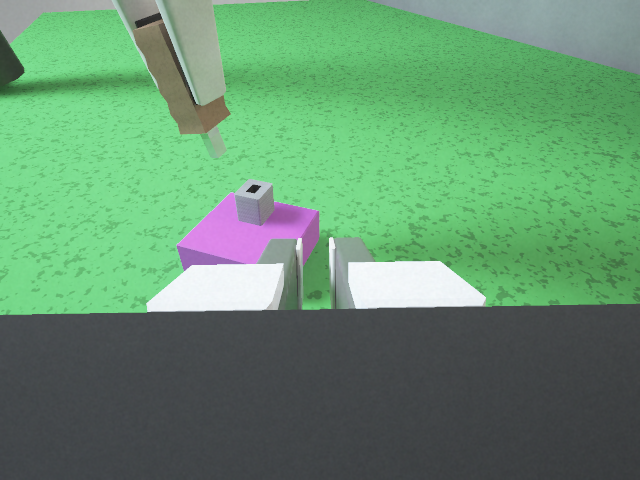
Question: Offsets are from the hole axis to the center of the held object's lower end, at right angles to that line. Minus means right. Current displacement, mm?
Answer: 13 mm
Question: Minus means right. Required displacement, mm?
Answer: -13 mm
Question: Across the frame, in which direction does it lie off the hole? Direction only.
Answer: left
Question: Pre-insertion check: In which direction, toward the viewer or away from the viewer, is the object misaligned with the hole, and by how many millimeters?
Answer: Toward the viewer, 2 mm
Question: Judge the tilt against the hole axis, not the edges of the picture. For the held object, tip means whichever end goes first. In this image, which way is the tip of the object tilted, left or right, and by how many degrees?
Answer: Right, 13 degrees
